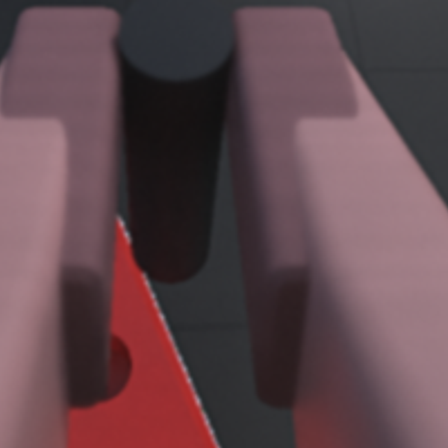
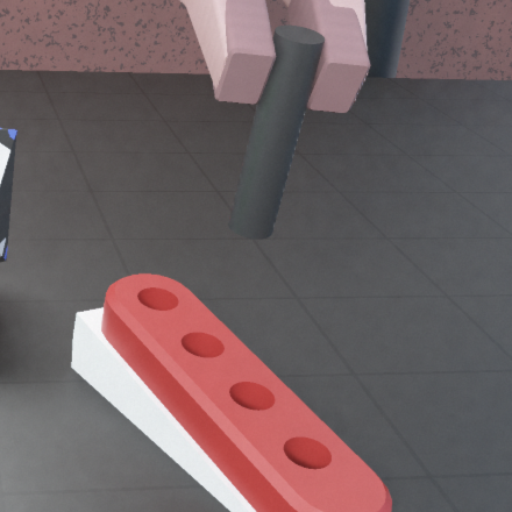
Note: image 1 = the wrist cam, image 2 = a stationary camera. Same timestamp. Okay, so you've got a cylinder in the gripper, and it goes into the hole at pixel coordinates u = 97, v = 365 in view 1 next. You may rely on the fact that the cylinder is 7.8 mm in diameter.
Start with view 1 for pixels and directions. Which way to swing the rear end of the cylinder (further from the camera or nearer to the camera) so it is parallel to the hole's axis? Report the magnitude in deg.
0 deg
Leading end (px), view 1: [170, 244]
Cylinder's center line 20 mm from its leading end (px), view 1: [173, 139]
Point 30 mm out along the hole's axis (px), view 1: [81, 276]
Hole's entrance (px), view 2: [252, 395]
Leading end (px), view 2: [250, 227]
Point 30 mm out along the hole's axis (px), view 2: [290, 264]
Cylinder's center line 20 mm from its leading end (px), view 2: [278, 119]
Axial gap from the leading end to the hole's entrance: 37.0 mm
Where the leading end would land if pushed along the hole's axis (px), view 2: [207, 394]
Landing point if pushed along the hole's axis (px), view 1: [166, 362]
